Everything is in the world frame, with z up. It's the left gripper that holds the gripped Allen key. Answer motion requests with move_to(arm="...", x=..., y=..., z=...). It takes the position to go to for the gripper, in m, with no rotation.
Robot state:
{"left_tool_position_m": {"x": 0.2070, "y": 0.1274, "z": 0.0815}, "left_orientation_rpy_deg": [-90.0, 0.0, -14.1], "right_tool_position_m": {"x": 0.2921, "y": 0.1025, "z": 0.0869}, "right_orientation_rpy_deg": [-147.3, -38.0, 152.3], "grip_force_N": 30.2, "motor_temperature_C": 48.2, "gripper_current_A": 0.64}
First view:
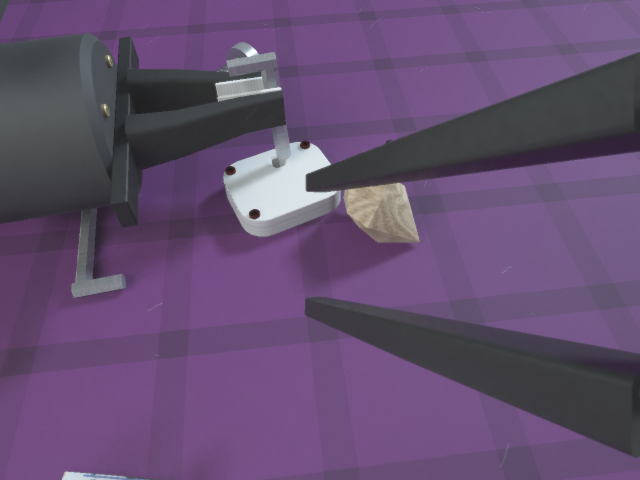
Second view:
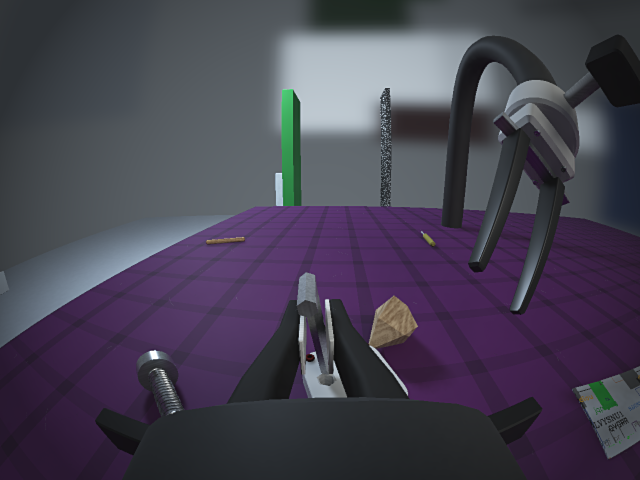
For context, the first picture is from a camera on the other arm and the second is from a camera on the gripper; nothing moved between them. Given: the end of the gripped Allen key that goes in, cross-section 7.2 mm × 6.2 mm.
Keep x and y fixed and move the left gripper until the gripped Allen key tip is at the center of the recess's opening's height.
move_to(arm="left", x=0.2070, y=0.1274, z=0.0784)
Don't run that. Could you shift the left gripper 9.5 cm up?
move_to(arm="left", x=0.2070, y=0.1274, z=0.1765)
